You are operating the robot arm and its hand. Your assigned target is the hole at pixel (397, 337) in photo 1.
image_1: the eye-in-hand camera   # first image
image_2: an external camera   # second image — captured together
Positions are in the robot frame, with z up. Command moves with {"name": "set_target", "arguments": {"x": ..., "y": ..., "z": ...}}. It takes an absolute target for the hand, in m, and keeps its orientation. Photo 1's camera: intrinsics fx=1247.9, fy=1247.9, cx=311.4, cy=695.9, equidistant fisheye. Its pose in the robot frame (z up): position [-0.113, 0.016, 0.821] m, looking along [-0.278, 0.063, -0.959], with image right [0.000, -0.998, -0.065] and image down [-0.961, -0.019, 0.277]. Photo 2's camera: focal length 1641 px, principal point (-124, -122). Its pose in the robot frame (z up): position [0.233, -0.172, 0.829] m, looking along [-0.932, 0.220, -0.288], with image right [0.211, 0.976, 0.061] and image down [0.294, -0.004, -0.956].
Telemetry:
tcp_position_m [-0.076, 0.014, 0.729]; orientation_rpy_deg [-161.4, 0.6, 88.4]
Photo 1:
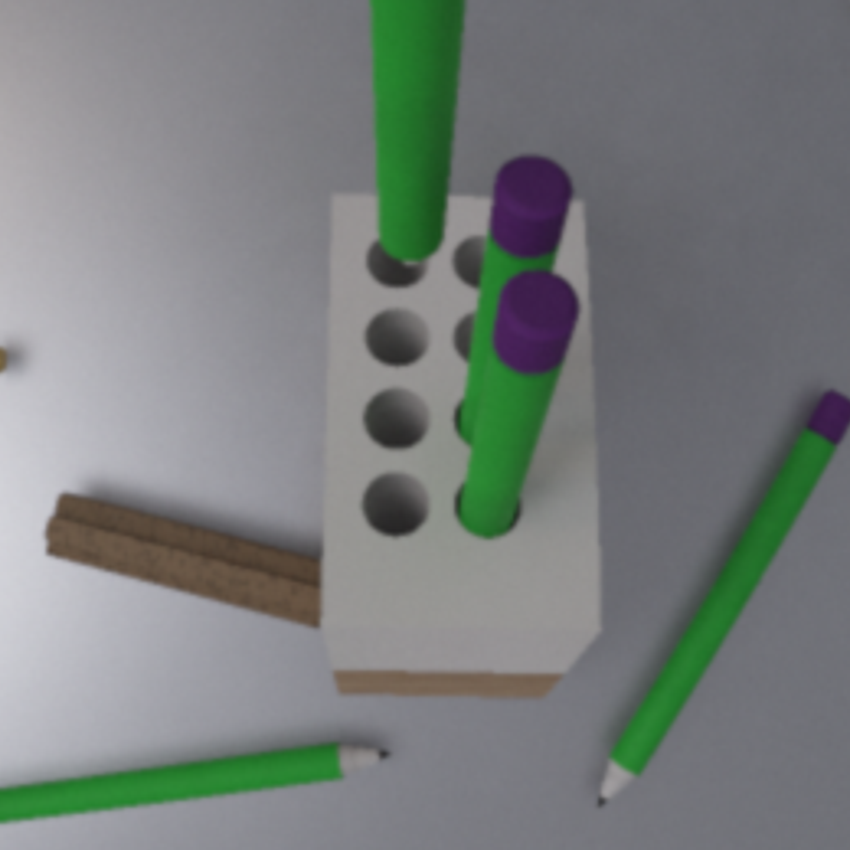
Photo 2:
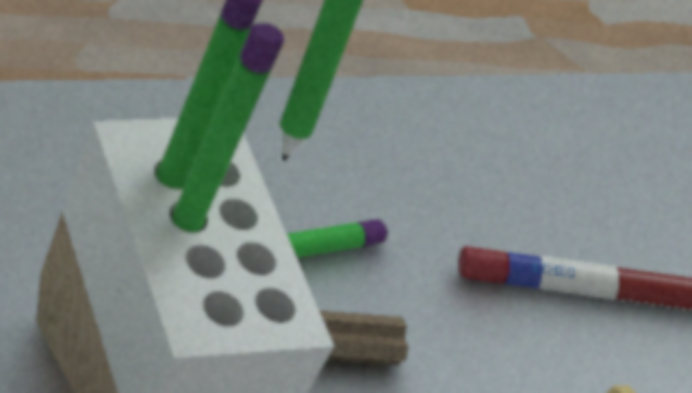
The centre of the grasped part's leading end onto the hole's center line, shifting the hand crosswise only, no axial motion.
{"name": "set_target", "arguments": {"x": -0.072, "y": 0.016, "z": 0.727}}

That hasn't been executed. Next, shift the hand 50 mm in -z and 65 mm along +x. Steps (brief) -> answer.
Now at [-0.076, 0.014, 0.729]
Move by [0.065, 0.000, -0.050]
x: -0.076 + 0.065 = -0.011
y: 0.014 + 0.000 = 0.014
z: 0.729 - 0.050 = 0.679
Answer: {"name": "set_target", "arguments": {"x": -0.011, "y": 0.014, "z": 0.679}}
